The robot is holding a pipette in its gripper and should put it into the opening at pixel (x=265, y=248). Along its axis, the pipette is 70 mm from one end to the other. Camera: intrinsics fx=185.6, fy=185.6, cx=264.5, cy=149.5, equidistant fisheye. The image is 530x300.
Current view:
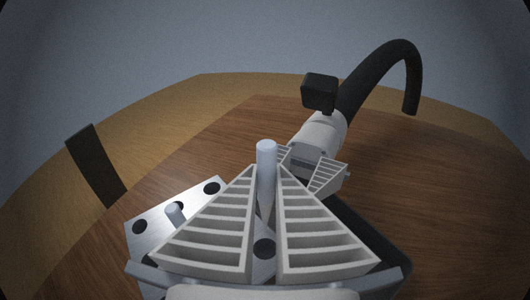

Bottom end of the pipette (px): (265, 228)
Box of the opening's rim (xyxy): [252, 238, 277, 259]
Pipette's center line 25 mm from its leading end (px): (265, 206)
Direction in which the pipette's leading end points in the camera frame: [-0.01, 0.82, 0.57]
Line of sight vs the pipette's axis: 31.2°
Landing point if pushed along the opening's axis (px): (265, 229)

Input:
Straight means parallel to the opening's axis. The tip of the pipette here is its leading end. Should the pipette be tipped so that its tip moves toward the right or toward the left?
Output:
Its tip should move toward the right.

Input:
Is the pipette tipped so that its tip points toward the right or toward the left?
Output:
Its tip points toward the left.

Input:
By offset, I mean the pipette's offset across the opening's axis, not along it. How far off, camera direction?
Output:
16 mm too far from the camera.

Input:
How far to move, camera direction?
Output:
16 mm toward the camera.
